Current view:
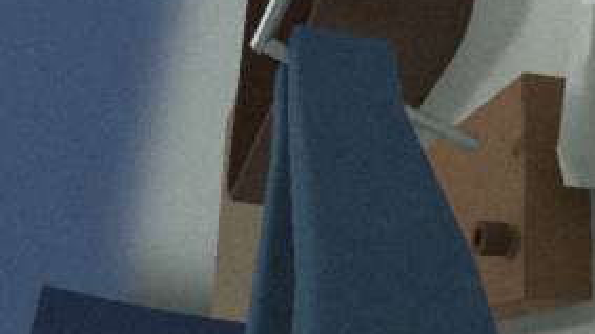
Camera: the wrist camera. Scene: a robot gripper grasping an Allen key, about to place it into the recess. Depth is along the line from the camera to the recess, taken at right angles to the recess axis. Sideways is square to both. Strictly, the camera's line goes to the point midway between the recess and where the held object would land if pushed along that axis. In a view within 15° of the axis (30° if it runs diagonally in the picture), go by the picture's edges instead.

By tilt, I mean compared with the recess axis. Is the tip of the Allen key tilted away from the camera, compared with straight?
No
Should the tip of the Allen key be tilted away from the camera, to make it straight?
Yes
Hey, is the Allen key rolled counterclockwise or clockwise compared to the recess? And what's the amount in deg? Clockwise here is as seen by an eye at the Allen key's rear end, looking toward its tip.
Can't tell exactly from this view: somewhere between 1° counterclockwise and 59° counterclockwise. I'd look again from closer, or from another side.
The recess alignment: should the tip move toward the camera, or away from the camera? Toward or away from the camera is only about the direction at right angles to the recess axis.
toward
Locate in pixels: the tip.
[477, 146]
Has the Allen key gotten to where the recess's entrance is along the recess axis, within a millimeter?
yes
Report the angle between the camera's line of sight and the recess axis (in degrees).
65°
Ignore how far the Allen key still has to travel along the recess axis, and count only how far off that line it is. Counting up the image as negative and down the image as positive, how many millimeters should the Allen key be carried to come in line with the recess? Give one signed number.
+18 mm
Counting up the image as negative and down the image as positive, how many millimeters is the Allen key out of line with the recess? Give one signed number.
-18 mm
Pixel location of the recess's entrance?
[478, 237]
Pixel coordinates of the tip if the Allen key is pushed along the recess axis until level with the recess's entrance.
[480, 146]
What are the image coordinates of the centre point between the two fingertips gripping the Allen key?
[333, 61]
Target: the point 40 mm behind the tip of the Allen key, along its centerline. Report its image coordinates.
[290, 56]
